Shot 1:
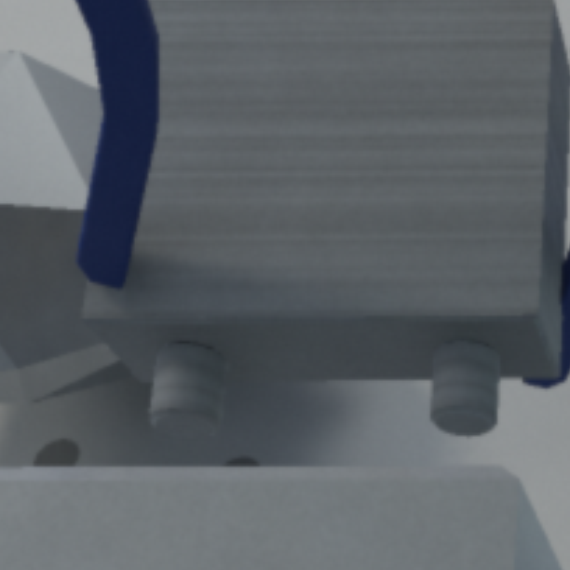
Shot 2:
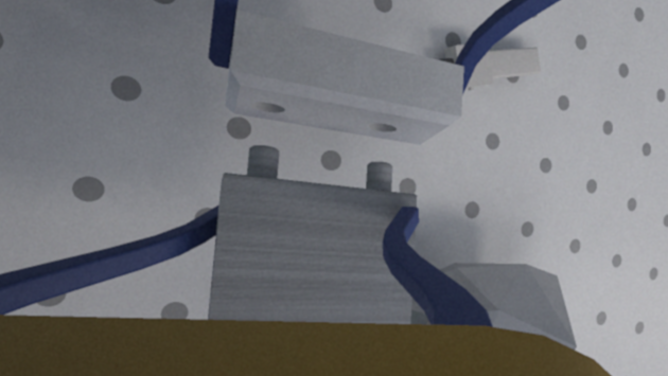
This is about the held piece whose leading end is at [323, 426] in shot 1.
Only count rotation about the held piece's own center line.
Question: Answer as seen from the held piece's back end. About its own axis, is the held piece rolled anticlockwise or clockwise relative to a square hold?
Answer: Clockwise

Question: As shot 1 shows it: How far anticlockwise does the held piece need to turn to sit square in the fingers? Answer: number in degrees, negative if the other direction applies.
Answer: -30
